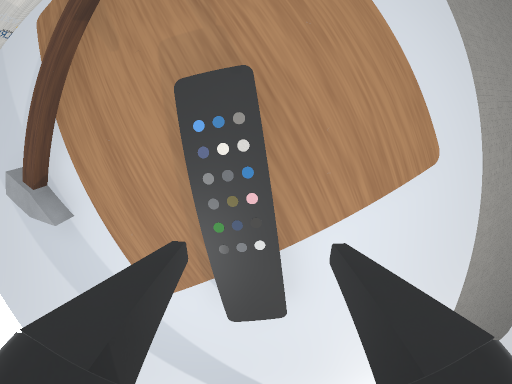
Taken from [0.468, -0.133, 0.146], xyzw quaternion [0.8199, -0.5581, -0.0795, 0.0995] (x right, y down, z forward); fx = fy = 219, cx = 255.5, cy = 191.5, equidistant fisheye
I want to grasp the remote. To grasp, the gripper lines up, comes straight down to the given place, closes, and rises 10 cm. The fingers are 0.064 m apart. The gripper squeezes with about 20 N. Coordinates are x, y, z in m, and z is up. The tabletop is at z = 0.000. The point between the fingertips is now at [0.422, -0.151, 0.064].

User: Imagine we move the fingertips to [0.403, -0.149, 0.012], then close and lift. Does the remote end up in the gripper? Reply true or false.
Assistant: true
